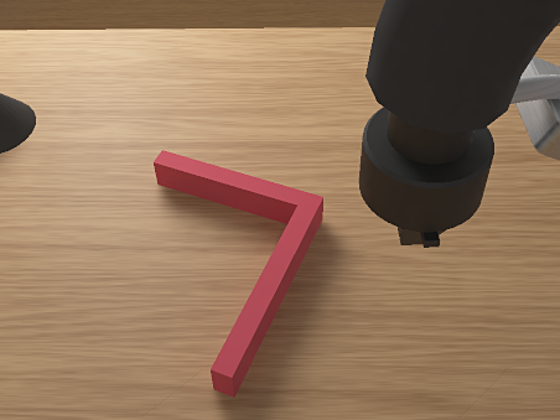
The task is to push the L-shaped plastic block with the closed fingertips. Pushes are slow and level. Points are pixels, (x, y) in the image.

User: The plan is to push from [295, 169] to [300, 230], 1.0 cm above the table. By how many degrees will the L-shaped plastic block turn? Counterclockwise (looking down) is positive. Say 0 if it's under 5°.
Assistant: -14
